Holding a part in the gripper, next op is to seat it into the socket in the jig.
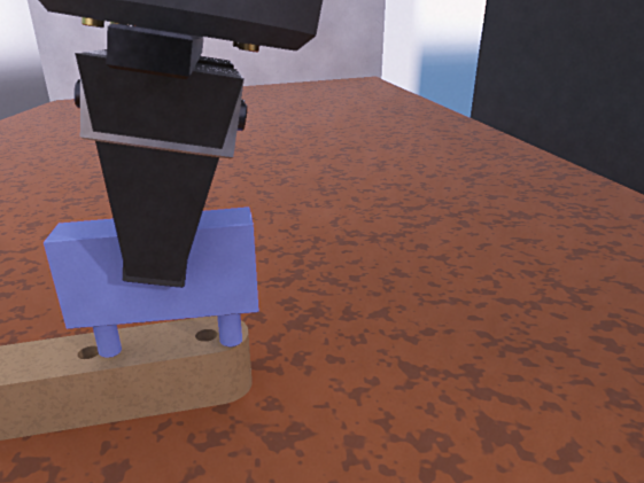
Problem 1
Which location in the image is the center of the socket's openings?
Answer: (148, 343)
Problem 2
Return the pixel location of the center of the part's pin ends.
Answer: (171, 346)
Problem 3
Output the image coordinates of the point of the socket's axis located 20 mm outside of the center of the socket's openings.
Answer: (139, 293)
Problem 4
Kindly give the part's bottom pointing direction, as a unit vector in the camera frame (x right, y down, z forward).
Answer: [0.07, 0.89, 0.45]
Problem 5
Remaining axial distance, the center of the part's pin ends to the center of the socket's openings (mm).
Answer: 2 mm
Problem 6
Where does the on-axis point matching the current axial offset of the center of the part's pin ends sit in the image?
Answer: (147, 339)
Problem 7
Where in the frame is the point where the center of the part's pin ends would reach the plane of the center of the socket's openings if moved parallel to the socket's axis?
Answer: (171, 350)
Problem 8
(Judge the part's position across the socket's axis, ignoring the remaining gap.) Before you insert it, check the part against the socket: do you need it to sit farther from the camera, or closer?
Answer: Farther
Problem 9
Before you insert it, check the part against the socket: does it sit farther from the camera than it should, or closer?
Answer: Closer
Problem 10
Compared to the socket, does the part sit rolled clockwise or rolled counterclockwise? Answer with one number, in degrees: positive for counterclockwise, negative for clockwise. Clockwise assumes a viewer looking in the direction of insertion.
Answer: -6.2
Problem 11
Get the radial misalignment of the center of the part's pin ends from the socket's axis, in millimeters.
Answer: 10
